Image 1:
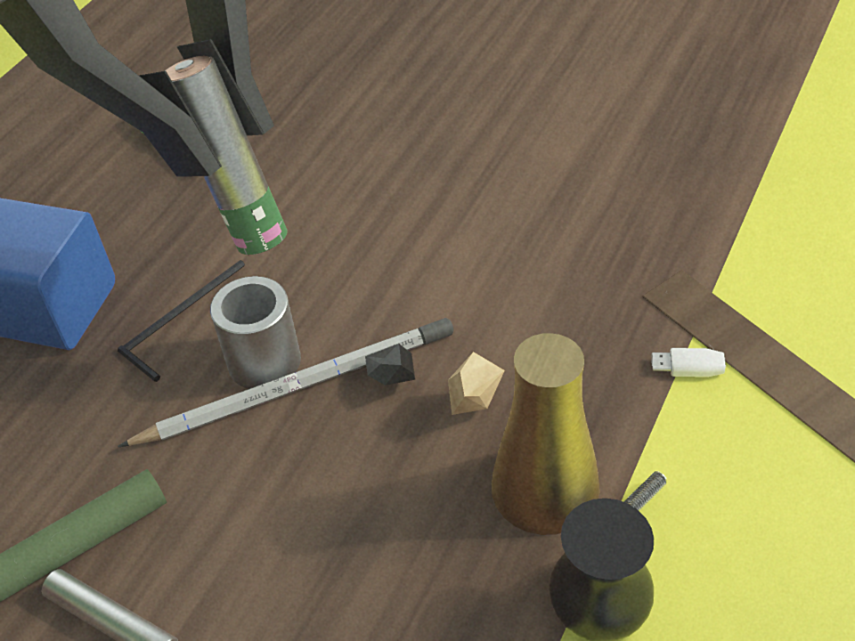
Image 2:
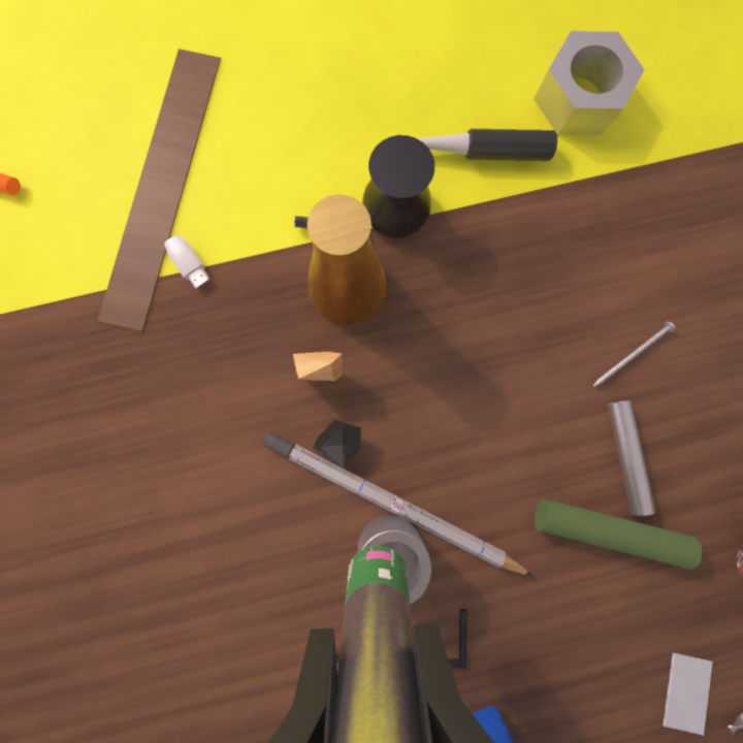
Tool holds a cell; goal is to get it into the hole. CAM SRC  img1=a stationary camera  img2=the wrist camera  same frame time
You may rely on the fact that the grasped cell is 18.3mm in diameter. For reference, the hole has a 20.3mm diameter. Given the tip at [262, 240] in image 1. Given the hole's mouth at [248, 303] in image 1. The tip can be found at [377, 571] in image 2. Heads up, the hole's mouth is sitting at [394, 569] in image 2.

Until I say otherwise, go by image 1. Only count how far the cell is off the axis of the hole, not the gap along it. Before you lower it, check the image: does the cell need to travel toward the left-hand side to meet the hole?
Yes
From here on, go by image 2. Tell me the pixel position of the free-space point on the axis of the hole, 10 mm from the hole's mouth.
[395, 577]
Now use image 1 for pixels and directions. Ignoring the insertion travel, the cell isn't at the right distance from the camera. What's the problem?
It's too close to the camera.
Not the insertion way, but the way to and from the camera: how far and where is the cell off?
3 mm too close to the camera
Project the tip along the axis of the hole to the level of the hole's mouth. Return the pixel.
[277, 302]
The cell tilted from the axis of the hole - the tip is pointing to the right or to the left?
right
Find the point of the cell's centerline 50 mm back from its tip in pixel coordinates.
[204, 110]
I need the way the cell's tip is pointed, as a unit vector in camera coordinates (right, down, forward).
[0.29, 0.79, 0.55]
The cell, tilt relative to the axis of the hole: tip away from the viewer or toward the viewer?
toward
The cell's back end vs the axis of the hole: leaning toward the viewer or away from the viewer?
away
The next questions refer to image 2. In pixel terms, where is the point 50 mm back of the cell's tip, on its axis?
[376, 716]
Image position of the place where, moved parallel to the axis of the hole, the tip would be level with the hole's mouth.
[375, 546]
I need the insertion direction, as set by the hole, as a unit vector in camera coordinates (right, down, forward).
[-0.01, 0.12, 0.99]
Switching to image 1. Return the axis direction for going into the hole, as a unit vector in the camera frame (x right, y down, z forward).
[0.06, 0.66, 0.75]
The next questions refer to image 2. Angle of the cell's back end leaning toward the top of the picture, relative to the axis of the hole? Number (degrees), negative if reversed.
-19
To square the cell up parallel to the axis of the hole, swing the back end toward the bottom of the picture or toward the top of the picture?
up
